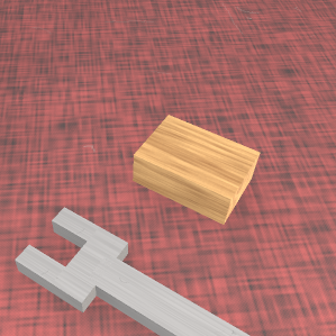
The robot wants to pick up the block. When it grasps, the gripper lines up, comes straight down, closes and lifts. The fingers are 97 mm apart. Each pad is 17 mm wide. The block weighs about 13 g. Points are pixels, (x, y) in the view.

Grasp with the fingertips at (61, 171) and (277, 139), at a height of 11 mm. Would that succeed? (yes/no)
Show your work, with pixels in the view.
Way in: clear.
The fingers overlap it by 6 mm from their tips.
Width at the pads: 44 mm
Once gripped, the pads press on it about 10° from head-on.
Weight: about 13 g
Center of mass: (194, 167), 7 mm horizontally from the middle of where it's gripped
The pads can hold that.
Answer: yes
